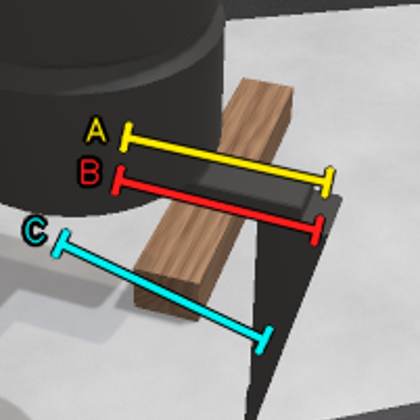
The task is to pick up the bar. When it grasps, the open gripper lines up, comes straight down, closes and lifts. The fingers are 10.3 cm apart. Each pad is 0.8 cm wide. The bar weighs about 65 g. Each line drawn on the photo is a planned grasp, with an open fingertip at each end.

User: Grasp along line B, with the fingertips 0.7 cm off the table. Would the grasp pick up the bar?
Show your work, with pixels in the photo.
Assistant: Open fingertips: (118, 180) and (317, 230)
Way in: clear.
The fingers overlap it by 1.6 cm from their tips.
Width at the pads: 2.9 cm
Once gripped, the pads press on it head-on.
Weight: about 65 g
Center of mass: (223, 183), 1.2 cm horizontally from the middle of where it's gripped
The pads can hold that.
Answer: Yes
